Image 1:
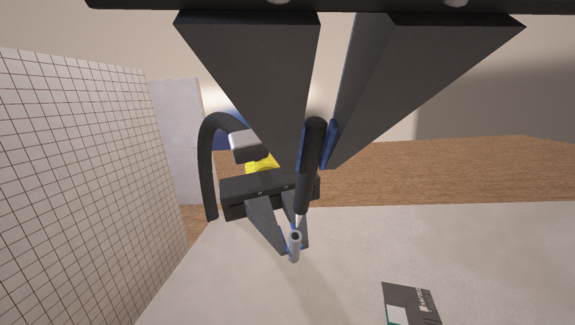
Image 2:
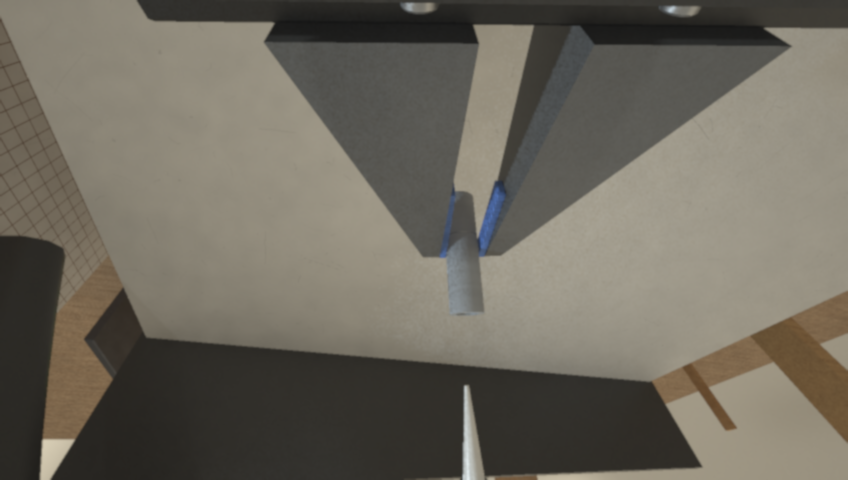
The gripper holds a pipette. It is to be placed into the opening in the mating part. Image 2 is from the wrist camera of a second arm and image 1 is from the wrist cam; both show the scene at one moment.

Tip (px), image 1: [296, 226]
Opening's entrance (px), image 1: [295, 235]
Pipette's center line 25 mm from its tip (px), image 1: [299, 210]
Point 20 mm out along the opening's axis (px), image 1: [296, 223]
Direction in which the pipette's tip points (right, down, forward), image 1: [-0.06, 0.70, 0.71]
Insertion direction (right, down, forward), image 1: [-0.02, 0.75, 0.67]
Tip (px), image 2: [466, 385]
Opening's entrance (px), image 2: [467, 314]
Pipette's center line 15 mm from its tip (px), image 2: [470, 437]
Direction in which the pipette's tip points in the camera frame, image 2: [-0.05, -0.96, 0.28]
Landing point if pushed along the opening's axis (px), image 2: [461, 315]
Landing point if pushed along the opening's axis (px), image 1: [295, 240]
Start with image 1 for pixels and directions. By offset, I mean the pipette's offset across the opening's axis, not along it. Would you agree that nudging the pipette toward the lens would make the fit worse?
Yes
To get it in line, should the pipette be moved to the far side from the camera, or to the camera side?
To the far side from the camera, 5 mm.
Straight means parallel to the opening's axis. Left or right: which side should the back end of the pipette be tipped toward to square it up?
Left
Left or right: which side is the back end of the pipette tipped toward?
Right
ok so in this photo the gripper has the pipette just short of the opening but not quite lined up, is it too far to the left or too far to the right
too far to the right
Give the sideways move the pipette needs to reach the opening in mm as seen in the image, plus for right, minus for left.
-1 mm
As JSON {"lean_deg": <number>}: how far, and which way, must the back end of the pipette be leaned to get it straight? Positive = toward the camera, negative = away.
{"lean_deg": -3.5}
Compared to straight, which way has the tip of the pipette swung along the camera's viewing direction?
Away from the camera
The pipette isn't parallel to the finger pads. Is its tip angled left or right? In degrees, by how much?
2.0° left
